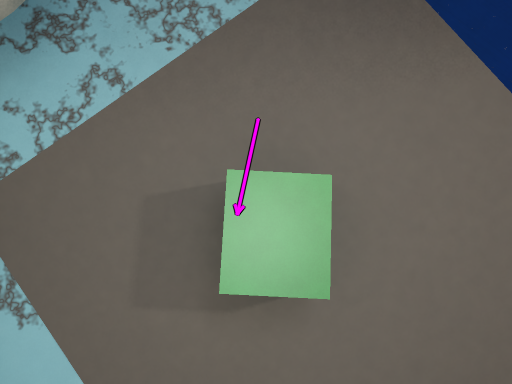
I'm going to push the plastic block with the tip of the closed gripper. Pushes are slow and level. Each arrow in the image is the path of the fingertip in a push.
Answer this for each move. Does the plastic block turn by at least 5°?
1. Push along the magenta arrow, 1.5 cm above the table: Yes
